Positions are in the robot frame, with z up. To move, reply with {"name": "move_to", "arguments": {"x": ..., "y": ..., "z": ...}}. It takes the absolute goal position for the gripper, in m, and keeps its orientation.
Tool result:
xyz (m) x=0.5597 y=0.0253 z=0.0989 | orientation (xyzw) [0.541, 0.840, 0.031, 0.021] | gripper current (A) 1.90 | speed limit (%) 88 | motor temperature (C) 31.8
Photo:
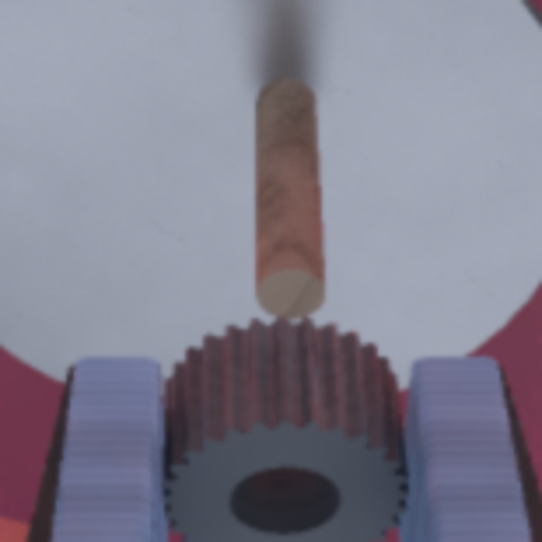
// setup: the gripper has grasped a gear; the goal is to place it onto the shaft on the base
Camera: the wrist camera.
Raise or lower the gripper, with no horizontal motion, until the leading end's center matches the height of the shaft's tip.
{"name": "move_to", "arguments": {"x": 0.5597, "y": 0.0253, "z": 0.0634}}
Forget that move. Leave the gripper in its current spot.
{"name": "move_to", "arguments": {"x": 0.5597, "y": 0.0253, "z": 0.0989}}
